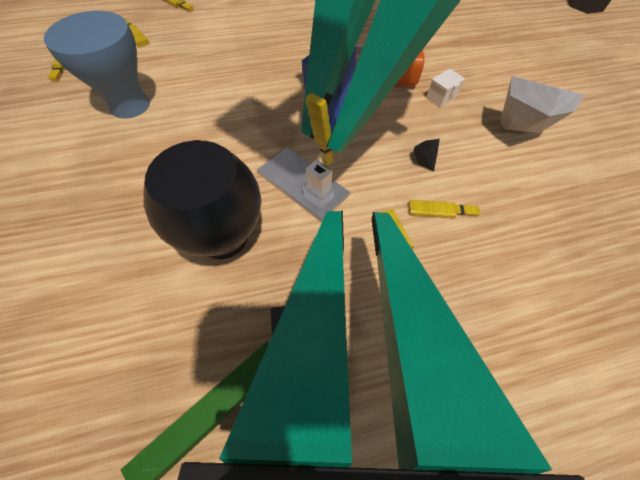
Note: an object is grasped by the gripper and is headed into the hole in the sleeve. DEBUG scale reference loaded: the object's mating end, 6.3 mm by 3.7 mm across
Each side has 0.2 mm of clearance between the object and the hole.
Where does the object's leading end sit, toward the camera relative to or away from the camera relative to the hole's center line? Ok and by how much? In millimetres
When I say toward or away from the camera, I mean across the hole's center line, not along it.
5.3 mm away

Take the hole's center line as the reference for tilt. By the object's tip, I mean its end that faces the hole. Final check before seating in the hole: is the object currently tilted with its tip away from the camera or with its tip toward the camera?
It is tilted with its tip 3° away from the camera.

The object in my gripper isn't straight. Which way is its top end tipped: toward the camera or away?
Toward the camera.

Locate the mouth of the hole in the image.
[319, 169]

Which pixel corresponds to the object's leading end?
[327, 161]

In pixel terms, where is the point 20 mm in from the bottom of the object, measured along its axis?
[322, 136]

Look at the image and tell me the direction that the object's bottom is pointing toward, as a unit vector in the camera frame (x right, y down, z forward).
[0.14, 0.43, 0.89]

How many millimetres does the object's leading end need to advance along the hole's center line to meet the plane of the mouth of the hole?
0.6 mm

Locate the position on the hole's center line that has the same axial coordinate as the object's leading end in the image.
[319, 168]

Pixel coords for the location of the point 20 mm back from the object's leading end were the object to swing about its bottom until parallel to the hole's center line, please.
[328, 134]

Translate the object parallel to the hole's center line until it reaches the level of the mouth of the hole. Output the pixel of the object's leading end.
[327, 162]
